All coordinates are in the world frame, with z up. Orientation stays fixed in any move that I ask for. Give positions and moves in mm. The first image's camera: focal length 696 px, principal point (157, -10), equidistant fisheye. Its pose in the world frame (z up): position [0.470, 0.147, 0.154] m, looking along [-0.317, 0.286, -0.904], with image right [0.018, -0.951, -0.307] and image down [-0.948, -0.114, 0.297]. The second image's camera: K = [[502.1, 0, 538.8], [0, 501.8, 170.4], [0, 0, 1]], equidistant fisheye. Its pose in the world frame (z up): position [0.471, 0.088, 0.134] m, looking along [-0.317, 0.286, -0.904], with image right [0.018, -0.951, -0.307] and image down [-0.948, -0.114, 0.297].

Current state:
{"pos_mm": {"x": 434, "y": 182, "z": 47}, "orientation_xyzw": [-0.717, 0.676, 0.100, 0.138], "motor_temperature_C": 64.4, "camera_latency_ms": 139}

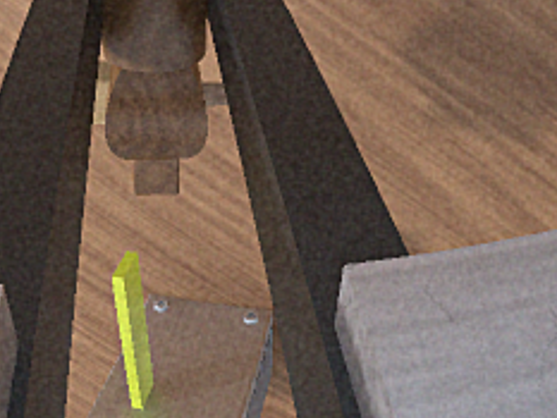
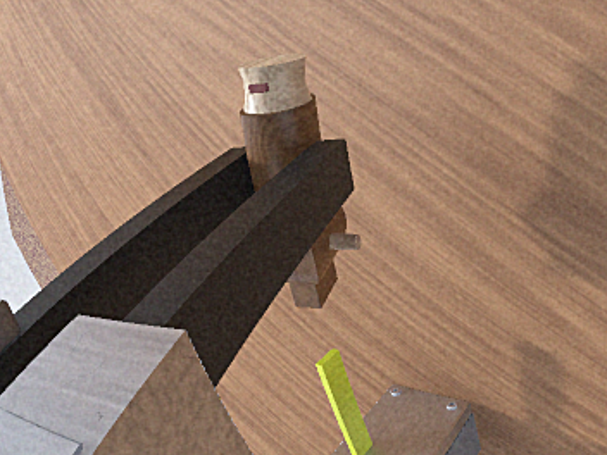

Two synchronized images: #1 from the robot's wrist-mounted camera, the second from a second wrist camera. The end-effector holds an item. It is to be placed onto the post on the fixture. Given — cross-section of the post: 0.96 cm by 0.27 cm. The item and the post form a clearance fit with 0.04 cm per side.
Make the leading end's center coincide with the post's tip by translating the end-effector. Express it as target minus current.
{"x": -31, "y": 8, "z": -6}
